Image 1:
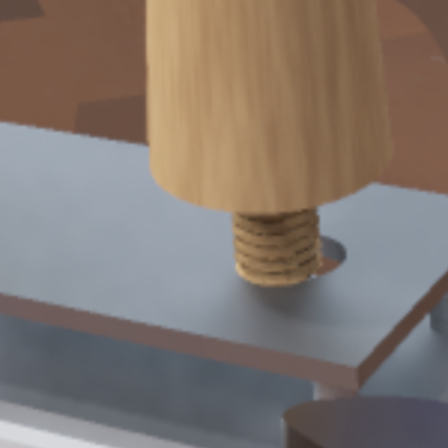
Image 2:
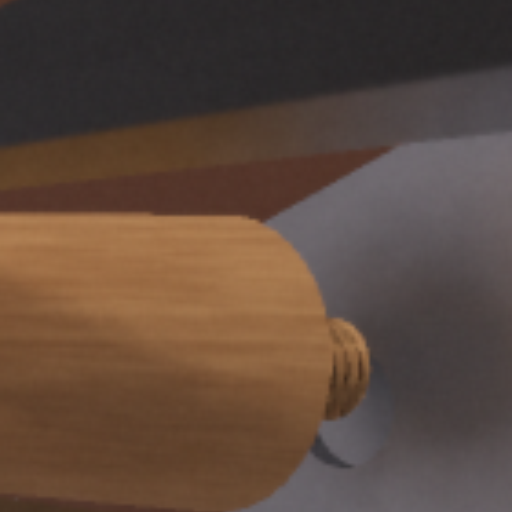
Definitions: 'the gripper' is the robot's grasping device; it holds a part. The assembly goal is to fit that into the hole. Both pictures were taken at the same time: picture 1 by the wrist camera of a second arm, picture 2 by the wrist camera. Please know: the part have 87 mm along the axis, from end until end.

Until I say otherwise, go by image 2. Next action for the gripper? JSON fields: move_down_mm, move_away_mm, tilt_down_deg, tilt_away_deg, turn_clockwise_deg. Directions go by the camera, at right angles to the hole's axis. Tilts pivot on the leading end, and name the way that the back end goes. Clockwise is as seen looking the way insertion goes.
{"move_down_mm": 3.4, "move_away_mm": -0.8, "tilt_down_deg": 2, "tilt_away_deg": -3, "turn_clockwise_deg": 0}
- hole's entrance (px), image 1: x=296, y=256
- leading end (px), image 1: x=278, y=265
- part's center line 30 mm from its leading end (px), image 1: x=261, y=22
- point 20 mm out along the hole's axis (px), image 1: x=284, y=94
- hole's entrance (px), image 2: x=341, y=406
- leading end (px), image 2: x=331, y=369
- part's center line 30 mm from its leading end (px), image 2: x=75, y=356
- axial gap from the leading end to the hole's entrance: 0.4 mm
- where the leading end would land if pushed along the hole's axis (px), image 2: x=334, y=369
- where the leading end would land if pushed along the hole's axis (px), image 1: x=278, y=268
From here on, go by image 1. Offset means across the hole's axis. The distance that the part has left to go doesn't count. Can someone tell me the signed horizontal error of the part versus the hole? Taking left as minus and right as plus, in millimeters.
-2.1 mm
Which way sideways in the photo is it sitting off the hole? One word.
left
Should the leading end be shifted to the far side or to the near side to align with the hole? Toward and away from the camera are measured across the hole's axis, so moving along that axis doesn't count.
far side
